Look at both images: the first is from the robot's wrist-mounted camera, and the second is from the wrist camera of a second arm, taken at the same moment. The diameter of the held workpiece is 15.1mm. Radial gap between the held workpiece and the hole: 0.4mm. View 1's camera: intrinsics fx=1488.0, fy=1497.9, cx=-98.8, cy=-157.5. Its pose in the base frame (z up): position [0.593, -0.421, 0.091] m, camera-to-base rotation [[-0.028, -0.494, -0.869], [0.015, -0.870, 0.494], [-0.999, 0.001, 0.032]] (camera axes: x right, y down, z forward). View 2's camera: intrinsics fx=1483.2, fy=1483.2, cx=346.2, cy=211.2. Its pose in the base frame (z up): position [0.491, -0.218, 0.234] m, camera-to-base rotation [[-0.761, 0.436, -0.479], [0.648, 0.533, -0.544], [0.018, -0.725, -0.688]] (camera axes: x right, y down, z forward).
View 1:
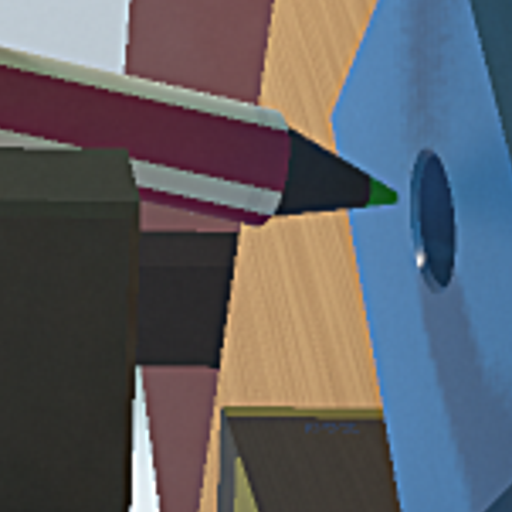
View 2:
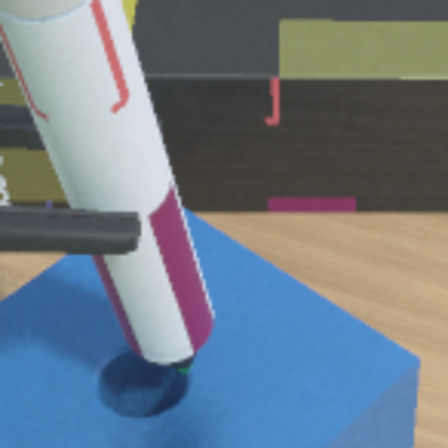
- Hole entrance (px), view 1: (431, 220)
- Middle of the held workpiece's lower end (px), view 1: (396, 198)
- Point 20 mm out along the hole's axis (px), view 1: (271, 219)
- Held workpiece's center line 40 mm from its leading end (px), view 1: (104, 131)
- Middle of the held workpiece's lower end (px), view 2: (185, 369)
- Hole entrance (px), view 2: (142, 378)
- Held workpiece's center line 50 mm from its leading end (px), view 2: (133, 223)
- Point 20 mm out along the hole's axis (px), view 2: (133, 301)
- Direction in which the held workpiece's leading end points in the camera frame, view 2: [0.06, 0.52, 0.85]
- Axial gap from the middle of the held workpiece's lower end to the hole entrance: 2.1 mm
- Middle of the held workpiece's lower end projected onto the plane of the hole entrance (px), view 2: (186, 377)
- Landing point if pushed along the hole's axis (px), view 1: (412, 198)
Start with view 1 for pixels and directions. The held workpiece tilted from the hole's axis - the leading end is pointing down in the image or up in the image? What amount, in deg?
Down, 12 deg
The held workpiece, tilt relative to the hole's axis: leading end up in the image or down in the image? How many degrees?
Down, 12 deg
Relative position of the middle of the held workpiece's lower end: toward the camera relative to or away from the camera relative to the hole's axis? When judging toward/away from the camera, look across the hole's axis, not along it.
Away
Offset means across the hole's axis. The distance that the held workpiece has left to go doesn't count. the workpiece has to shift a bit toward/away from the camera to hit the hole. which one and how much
toward, 7.1 mm
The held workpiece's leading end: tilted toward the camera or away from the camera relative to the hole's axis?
Away
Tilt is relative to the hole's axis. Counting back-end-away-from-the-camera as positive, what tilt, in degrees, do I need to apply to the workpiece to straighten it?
10 degrees
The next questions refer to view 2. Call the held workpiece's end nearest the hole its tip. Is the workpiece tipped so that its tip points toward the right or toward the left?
Its tip points toward the right.
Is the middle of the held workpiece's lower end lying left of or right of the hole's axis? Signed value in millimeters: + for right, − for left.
7.6
